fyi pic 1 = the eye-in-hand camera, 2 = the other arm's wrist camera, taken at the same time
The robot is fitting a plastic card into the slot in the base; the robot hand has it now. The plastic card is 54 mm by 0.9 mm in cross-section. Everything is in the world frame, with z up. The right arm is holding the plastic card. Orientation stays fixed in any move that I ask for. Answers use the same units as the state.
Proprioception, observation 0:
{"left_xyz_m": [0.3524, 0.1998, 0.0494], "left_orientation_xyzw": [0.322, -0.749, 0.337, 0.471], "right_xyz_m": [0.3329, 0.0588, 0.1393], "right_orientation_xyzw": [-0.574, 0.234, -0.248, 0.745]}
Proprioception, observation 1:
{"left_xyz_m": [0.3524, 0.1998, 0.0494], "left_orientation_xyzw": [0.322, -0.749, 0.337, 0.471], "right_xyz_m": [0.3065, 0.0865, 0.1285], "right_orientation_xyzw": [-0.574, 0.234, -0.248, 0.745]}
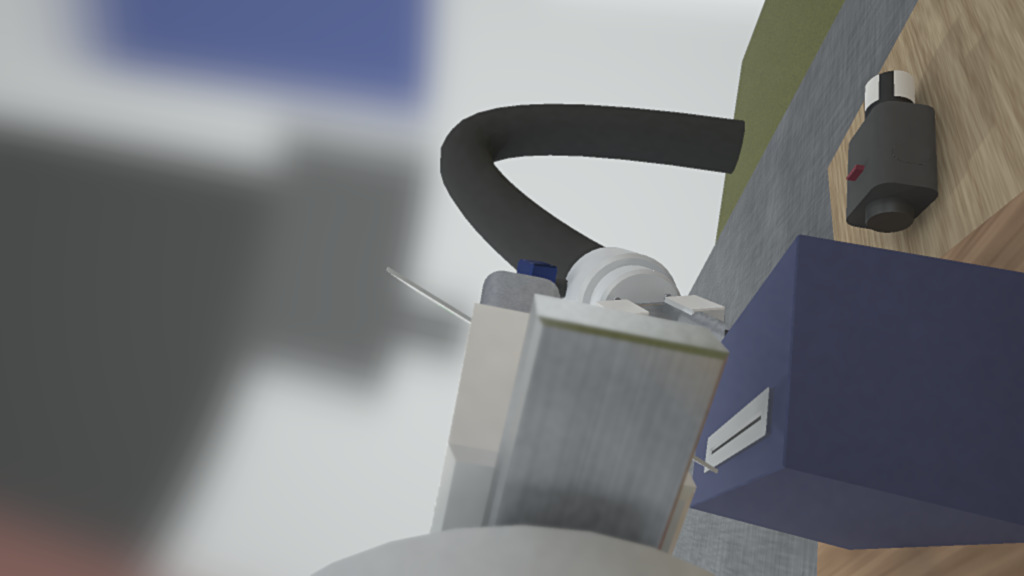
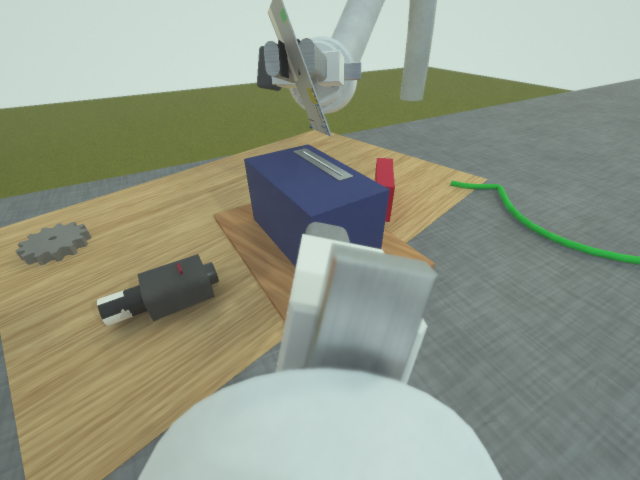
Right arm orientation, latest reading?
[-0.574, 0.234, -0.248, 0.745]
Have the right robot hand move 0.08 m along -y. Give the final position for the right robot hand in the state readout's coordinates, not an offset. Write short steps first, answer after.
Now at [0.3065, 0.0865, 0.1285]
Move by [0.0000, -0.0800, 0.0000]
x: 0.3065 + 0.0000 = 0.3065
y: 0.0865 - 0.0800 = 0.0065
z: 0.1285 + 0.0000 = 0.1285
Final answer: [0.3065, 0.0065, 0.1285]
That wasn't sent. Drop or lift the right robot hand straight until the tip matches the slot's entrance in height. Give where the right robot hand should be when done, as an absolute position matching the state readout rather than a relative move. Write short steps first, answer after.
Now at [0.3065, 0.0865, 0.1285]
Move by [0.0000, 0.0000, -0.0165]
x: 0.3065 + 0.0000 = 0.3065
y: 0.0865 + 0.0000 = 0.0865
z: 0.1285 - 0.0165 = 0.1120
Final answer: [0.3065, 0.0865, 0.1120]
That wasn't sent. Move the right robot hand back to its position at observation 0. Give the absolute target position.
[0.3329, 0.0588, 0.1393]
